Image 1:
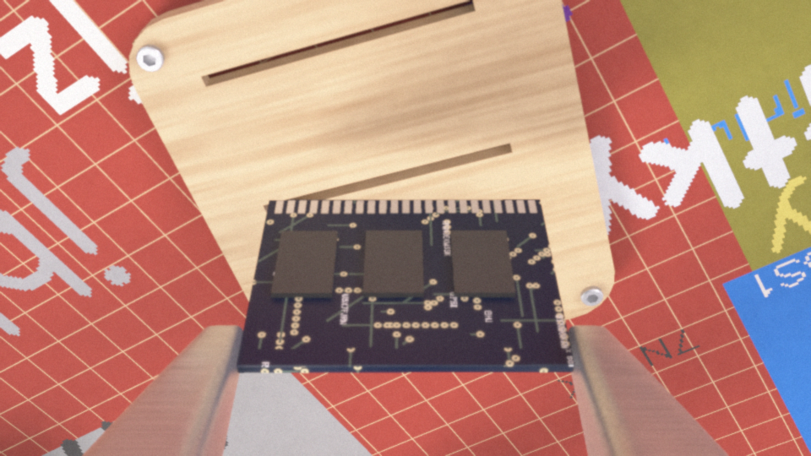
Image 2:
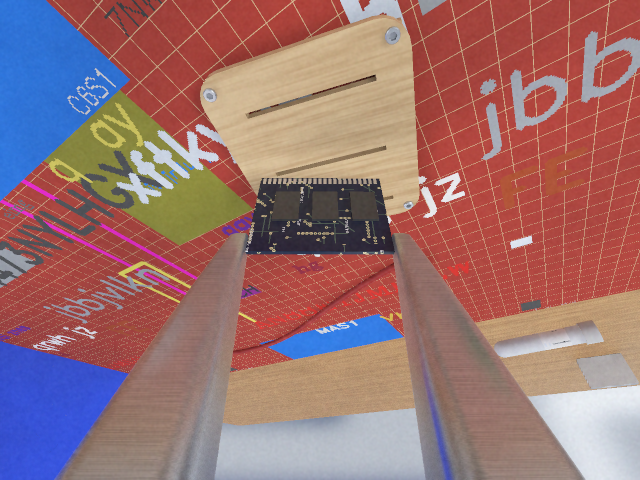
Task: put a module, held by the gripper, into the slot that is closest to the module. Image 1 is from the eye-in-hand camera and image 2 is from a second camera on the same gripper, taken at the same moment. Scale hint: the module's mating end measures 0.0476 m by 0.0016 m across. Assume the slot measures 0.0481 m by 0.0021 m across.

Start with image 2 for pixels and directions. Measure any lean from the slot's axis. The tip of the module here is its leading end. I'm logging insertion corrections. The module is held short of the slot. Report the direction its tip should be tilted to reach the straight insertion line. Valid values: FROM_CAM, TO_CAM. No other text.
TO_CAM

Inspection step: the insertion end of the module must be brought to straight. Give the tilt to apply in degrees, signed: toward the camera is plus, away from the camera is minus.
3°

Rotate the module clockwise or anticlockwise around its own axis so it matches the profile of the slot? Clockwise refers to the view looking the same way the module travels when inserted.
Anticlockwise

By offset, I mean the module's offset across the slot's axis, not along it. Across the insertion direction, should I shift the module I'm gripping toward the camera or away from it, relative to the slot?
I should shift it toward the camera.

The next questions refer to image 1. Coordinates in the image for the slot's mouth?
(385, 179)

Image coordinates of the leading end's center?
(404, 202)

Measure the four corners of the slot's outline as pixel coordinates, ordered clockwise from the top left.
(262, 205), (510, 143), (512, 152), (267, 214)

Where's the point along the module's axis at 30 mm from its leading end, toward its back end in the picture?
(405, 324)

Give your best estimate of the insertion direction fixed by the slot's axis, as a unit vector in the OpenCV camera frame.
[0.00, -0.59, 0.81]

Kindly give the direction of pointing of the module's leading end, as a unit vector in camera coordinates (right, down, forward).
[0.00, -0.63, 0.78]

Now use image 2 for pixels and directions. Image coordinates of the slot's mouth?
(328, 161)

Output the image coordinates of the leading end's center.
(320, 179)

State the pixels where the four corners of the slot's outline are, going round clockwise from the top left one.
(275, 172), (385, 145), (386, 149), (277, 176)

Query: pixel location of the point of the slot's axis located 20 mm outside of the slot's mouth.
(329, 193)

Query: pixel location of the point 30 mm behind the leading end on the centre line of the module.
(320, 233)

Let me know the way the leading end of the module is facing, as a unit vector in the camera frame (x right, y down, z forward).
[0.00, -0.74, 0.67]

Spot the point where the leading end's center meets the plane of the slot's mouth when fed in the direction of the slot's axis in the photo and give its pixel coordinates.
(320, 164)

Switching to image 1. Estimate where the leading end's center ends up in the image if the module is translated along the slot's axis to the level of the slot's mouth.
(404, 172)

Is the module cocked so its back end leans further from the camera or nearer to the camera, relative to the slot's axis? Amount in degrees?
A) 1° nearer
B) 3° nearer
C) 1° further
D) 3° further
D

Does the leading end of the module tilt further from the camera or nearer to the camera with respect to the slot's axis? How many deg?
Nearer, 3°
